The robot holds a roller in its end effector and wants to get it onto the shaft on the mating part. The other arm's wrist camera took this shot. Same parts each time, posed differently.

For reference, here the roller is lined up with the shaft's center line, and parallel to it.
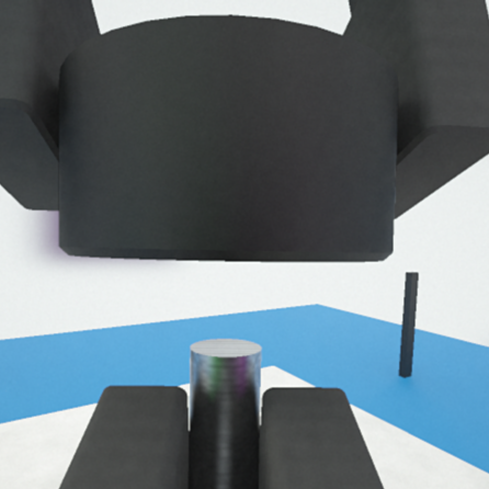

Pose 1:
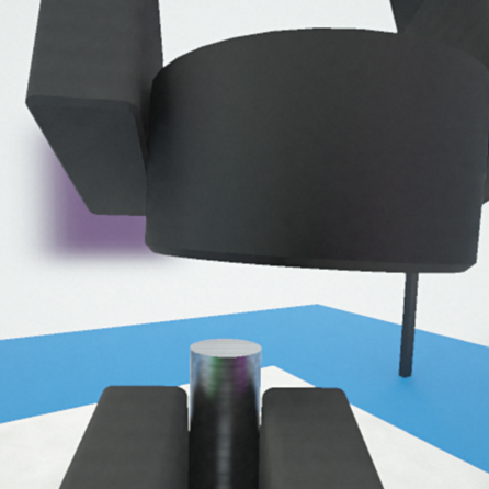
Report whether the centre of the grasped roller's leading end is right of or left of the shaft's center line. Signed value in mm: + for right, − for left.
+8.1
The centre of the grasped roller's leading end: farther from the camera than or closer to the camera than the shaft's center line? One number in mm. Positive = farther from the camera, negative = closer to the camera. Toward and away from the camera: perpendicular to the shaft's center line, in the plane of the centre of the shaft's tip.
+1.3
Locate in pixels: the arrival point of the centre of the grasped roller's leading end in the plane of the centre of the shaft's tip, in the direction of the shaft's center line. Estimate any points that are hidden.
[297, 346]
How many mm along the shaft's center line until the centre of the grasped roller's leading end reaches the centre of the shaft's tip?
10.2 mm

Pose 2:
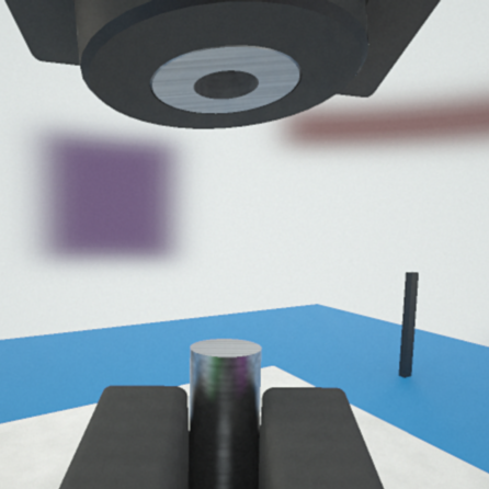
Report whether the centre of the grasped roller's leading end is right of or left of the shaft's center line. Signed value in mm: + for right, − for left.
-0.5
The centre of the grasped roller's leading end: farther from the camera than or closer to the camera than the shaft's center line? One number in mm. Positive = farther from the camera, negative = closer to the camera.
+6.7
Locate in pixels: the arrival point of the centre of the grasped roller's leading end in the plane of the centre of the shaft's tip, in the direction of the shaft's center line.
[221, 334]
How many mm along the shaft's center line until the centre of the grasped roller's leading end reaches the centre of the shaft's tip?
31.6 mm

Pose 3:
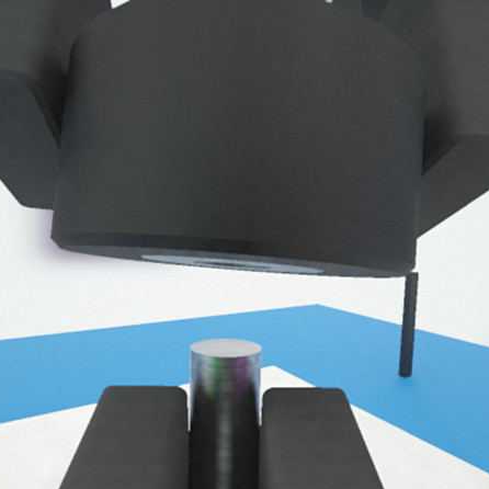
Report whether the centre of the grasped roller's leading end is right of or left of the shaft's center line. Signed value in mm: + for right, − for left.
+0.6
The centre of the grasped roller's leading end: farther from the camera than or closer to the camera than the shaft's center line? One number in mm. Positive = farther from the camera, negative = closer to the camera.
-3.4
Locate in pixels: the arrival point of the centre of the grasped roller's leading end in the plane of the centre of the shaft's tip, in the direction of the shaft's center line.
[231, 355]
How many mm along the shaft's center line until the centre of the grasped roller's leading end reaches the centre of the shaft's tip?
9.4 mm

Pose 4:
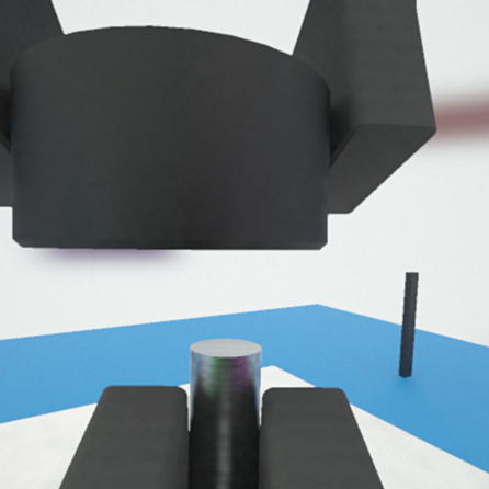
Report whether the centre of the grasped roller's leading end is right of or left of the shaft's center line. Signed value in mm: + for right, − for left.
-5.6
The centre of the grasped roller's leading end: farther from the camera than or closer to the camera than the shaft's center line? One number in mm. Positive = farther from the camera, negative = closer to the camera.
+3.3
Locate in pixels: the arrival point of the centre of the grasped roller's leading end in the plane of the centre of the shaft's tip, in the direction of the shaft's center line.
[177, 340]
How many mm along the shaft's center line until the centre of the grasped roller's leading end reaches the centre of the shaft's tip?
11.0 mm

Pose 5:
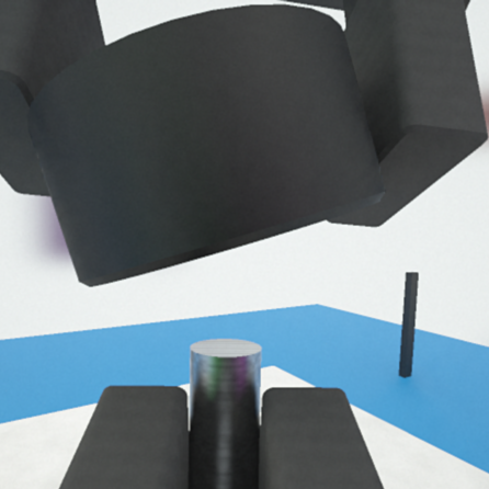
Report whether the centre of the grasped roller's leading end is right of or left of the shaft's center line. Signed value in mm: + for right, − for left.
+0.7
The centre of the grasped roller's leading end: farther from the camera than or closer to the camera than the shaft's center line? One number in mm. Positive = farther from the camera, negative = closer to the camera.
+1.7
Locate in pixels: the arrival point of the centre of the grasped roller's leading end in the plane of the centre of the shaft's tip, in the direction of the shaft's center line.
[231, 343]
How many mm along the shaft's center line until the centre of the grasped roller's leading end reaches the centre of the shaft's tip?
11.8 mm

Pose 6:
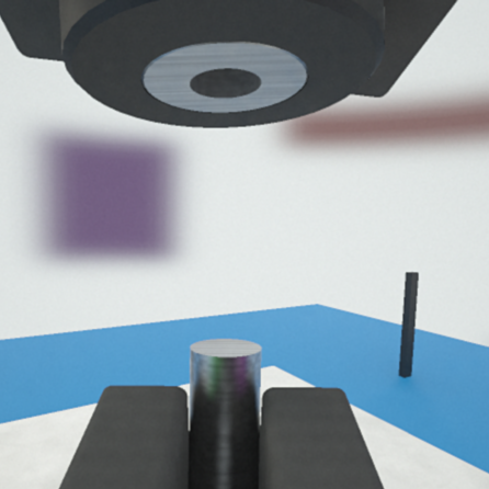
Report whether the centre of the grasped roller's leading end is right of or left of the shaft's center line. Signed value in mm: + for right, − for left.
-0.6
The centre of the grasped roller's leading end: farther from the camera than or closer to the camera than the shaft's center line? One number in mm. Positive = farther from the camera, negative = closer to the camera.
+2.1
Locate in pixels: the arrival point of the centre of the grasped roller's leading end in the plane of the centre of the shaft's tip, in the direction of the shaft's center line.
[221, 342]
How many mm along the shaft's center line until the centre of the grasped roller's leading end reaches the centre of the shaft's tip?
30.0 mm
